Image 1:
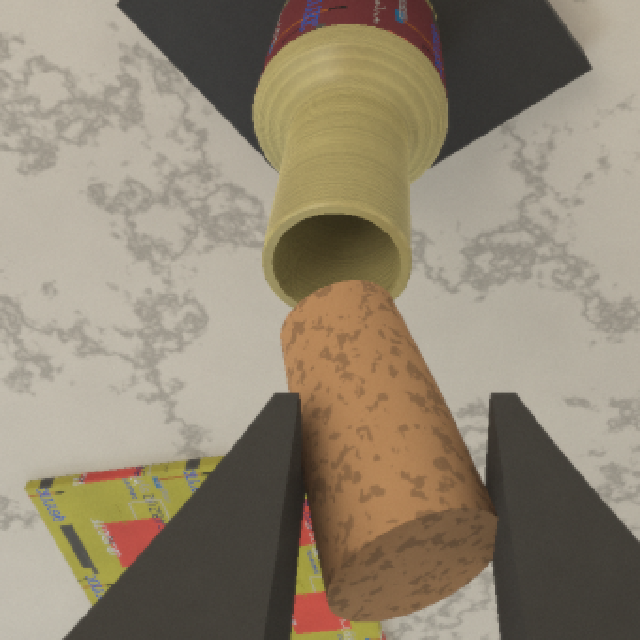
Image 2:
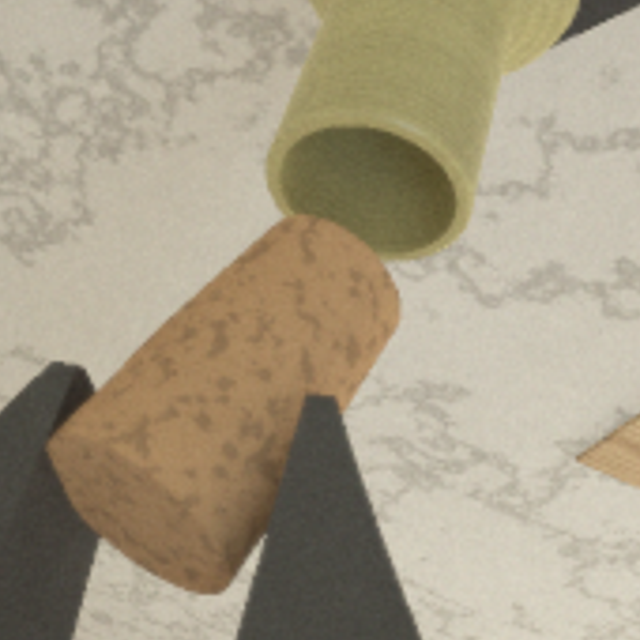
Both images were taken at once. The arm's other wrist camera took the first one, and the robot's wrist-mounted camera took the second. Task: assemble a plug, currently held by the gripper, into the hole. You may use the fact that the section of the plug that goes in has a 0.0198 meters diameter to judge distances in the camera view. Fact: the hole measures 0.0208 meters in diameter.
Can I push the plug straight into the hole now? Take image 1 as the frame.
No. Swing the plug's tail end 19° left and 5° towards the camera, pivoting on its tip. Shift the plug 1.1 mm left and 0.5 mm away from the camera. Then guide it straight in.

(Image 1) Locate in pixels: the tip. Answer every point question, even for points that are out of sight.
(338, 323)

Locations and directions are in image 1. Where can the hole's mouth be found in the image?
(336, 265)

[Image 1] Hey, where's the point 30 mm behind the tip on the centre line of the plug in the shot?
(404, 526)

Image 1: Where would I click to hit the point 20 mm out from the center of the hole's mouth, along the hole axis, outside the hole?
(327, 364)

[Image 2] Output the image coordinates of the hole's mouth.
(366, 193)

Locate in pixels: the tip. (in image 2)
(331, 281)

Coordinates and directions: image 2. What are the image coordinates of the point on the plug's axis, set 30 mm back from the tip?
(164, 483)

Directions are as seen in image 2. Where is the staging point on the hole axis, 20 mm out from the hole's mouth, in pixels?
(326, 332)

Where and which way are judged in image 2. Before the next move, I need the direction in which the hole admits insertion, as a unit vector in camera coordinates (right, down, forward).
[0.10, -0.77, 0.63]

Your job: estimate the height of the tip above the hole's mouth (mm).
12.9 mm

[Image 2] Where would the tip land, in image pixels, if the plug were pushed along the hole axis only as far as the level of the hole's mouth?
(357, 195)

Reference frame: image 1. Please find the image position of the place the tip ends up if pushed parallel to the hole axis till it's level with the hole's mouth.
(343, 263)
